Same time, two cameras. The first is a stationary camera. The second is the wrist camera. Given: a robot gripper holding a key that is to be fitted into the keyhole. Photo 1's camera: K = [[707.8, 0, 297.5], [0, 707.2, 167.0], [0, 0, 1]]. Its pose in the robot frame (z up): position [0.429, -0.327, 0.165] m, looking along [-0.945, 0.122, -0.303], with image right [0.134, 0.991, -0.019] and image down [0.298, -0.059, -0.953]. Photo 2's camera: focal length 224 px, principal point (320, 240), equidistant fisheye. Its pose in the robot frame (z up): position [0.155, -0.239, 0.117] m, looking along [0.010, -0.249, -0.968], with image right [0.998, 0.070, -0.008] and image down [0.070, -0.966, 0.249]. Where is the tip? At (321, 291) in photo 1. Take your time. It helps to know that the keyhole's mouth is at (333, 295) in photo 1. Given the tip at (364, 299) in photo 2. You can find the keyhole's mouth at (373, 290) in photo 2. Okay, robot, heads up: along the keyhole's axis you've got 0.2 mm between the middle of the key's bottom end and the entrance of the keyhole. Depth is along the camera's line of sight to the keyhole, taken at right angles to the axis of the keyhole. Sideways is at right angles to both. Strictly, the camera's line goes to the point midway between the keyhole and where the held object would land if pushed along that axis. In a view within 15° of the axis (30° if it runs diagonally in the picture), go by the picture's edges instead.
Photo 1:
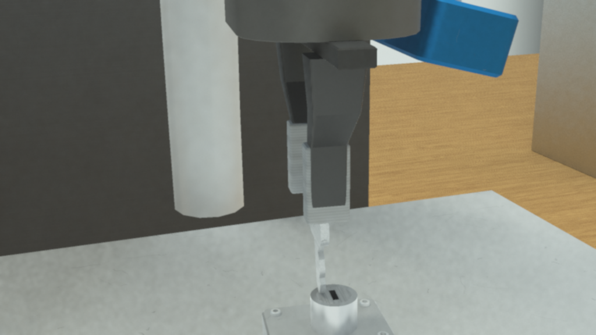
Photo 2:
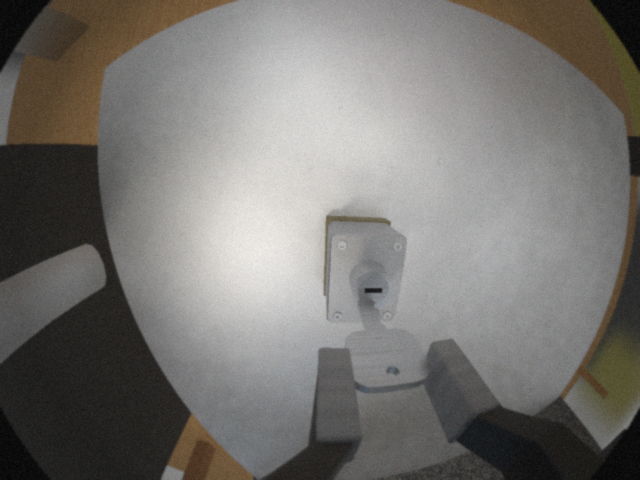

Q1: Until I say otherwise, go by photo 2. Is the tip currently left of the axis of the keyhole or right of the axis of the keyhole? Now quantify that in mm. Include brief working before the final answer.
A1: Tip at (364, 299), keyhole at (373, 290)
Gap along the axis ≈ 0.2 mm
Pushed straight in, it lands at (364, 298)
Its miss has a component of 11.2 px left
Scale that way ≈ 2.28 px/mm
Offset = 11.2 / 2.28 = 4.9 mm
Answer: left, 4.9 mm
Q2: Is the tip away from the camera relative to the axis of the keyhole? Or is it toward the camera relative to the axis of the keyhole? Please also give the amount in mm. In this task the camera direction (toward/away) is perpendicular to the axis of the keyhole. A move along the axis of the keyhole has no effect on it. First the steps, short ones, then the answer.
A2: Photo 2: tip at (364, 299), keyhole at (373, 290)
Photo 1: tip at (321, 291), keyhole at (333, 295)
Let g be the gap along the axis, d the offset away from photo 2's camera, and s the offset to the right in photo 2
s ≈ -4.9 mm
In photo 2 it looks 1.9 mm out along the axis: 0.5 g + 0.86 d + 0.04 s = 1.9
In photo 1 it looks 1.3 mm out along the axis: 0.88 g - 0.29 d - 0.37 s = 1.3
Solving: g = 0.2 mm, d = 2.3 mm
Answer: away, 2.3 mm
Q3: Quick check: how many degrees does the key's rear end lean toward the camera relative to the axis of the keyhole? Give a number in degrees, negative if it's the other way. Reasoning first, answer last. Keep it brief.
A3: If it were straight, the key would be seen about 31° from end-on
It's seen about 34° from end-on
Its rear end leans 34 - 31 = 3° away from the camera, so its tip points toward the camera
Answer: -3
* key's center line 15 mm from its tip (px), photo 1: (320, 257)
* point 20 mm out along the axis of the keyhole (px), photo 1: (333, 248)
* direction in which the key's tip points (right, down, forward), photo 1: [0.06, 0.94, 0.33]
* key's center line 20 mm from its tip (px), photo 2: (375, 327)
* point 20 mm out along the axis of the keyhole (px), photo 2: (384, 315)
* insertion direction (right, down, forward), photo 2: [0.01, -0.25, 0.97]
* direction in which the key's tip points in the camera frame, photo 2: [-0.02, -0.29, 0.96]
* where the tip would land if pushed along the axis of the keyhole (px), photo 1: (321, 292)
